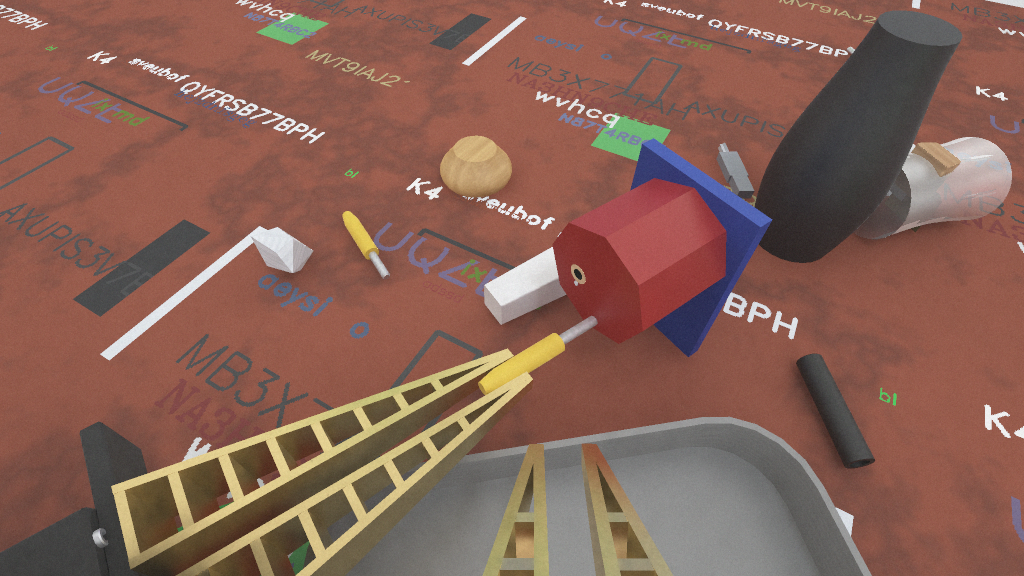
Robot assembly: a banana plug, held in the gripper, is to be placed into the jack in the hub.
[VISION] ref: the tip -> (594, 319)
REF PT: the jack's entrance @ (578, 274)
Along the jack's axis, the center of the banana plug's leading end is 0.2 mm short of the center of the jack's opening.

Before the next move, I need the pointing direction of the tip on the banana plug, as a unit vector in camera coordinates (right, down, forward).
[0.81, -0.43, 0.40]
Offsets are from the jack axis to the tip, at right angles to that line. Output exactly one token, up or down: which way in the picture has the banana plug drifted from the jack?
down
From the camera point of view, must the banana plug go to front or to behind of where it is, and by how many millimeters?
To front, 7.1 mm
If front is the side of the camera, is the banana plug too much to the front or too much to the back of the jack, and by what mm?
Too much to the back, 7.1 mm.
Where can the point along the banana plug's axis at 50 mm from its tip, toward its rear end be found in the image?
(486, 386)
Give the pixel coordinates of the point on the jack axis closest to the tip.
(577, 274)
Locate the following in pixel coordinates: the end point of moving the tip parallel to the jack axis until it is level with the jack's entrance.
(595, 319)
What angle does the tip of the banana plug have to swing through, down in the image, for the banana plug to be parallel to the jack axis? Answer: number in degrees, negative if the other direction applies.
-1
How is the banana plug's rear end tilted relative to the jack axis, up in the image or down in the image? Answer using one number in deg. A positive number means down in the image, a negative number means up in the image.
-1
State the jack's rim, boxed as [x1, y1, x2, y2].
[574, 268, 582, 279]
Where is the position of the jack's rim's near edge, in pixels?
(580, 272)
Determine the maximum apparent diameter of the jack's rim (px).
12 px
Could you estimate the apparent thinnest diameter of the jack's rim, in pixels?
6 px
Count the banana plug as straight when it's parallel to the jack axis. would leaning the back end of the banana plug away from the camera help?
yes
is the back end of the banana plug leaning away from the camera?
no
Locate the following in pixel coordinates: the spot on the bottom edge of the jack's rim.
(581, 279)
